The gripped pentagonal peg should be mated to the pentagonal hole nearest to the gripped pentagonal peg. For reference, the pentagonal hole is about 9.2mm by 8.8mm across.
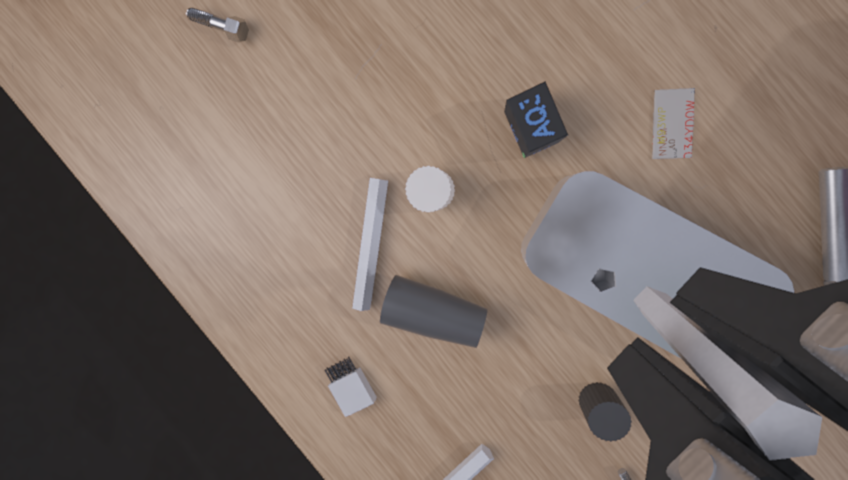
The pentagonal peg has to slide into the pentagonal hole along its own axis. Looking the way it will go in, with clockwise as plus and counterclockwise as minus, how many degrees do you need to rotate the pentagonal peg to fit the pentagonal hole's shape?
-8°

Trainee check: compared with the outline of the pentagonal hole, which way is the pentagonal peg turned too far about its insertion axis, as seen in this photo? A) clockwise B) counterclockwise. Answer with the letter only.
A

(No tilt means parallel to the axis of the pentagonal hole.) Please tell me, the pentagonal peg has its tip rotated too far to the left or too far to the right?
Too far to the right.

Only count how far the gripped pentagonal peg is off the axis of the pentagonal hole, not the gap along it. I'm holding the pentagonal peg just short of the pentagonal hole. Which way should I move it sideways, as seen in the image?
Right.

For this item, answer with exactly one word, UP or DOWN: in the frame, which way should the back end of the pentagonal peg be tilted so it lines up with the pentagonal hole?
UP

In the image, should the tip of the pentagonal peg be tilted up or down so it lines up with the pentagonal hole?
down

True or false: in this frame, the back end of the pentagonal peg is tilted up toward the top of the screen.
False

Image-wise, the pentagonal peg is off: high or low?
High
